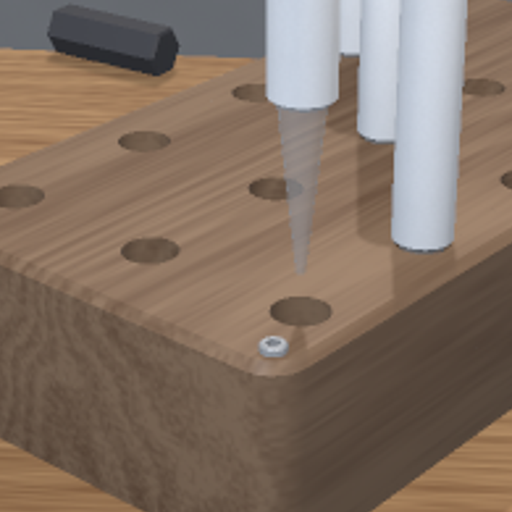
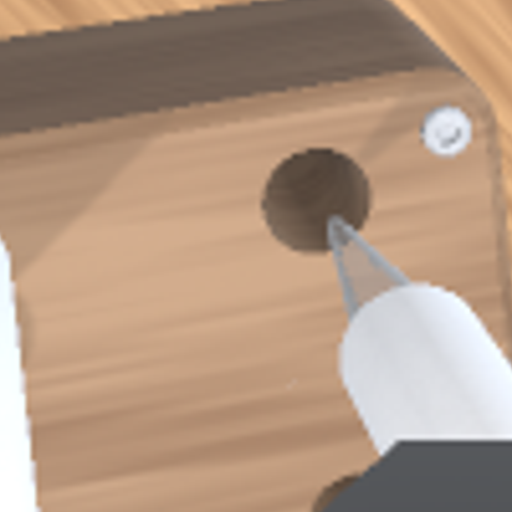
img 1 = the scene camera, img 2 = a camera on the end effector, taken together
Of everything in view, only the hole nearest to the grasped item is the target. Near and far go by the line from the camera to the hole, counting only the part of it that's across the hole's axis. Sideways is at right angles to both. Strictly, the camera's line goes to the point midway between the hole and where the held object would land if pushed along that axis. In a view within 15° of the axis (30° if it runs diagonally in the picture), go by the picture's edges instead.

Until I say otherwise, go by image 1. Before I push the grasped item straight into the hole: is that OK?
Yes. It's lined up and straight, so push it straight in.
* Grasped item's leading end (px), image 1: (300, 272)
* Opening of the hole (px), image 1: (300, 311)
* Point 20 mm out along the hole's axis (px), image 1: (302, 197)
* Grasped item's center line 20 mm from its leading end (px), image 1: (301, 155)
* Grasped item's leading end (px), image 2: (335, 225)
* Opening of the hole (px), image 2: (317, 201)
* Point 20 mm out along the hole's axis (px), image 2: (361, 276)
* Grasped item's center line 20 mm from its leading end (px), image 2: (383, 306)
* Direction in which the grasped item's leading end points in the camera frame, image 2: [-0.27, -0.33, 0.90]
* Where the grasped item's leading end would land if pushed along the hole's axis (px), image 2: (320, 200)
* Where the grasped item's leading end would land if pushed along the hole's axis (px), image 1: (300, 312)
